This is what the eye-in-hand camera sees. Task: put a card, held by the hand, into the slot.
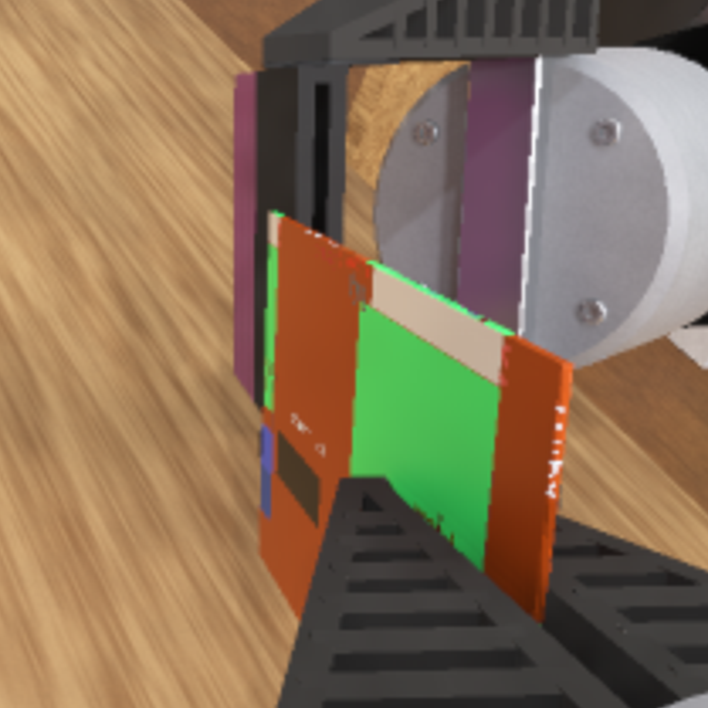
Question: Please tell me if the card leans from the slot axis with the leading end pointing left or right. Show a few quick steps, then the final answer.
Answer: Leading end at x=266, y=389
30 mm back along its center line: x=325, y=455
If it were straight, that would be at x=309, y=446
The difference has a component of 16.6 px right
At about 7.85 px/mm, that's 16.6 / 7.85 = 2.1 mm
Its rear end leans asin(2.1 / 30) = 4° that way, so its leading end points left
So: left

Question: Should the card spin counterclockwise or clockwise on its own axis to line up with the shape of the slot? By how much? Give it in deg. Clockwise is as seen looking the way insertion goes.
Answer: 1 degree counterclockwise

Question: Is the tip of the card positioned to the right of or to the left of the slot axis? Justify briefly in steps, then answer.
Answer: Leading end at x=266, y=389, slot at x=318, y=269
Gap along the axis ≈ 7.2 mm
Pushed straight in, it lands at x=258, y=378
Its miss has a component of 54.4 px left
Scale that way ≈ 6.4 px/mm
Offset = 54.4 / 6.4 = 8.5 mm
So: left

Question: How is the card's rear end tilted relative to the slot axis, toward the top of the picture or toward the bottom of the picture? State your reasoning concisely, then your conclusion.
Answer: Leading end at x=266, y=389
30 mm back along its center line: x=325, y=455
If it were straight, that would be at x=309, y=446
The difference has a component of 8.7 px toward the bottom of the picture
At about 7.52 px/mm, that's 8.7 / 7.52 = 1.2 mm
Its rear end leans asin(1.2 / 30) = 2° that way, so its leading end points toward the top of the picture
So: down

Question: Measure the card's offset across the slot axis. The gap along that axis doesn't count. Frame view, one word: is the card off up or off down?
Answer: down

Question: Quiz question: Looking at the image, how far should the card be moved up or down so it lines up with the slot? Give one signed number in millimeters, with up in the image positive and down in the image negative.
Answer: +17.4 mm
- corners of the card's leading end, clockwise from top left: x=269, y=221, x=275, y=220, x=263, y=544, x=258, y=544
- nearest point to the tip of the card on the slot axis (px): x=329, y=276
